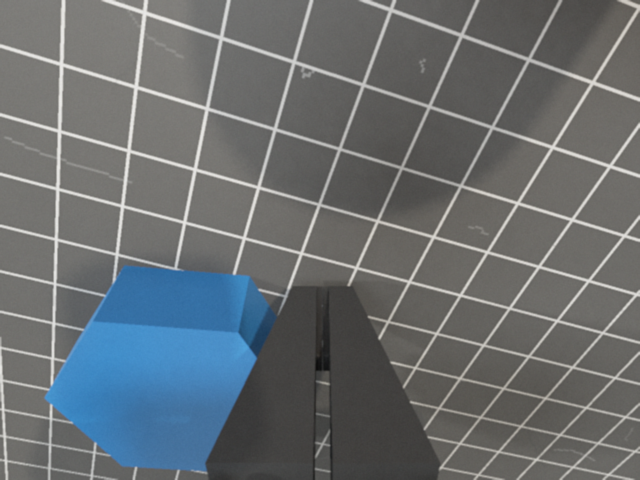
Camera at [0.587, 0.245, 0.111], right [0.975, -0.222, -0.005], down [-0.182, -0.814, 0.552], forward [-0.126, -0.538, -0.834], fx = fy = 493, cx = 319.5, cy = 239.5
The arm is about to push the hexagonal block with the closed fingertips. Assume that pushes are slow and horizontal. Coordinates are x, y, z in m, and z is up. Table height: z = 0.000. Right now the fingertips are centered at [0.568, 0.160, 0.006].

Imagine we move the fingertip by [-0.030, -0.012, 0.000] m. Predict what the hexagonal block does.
It slides along with almost no turn.
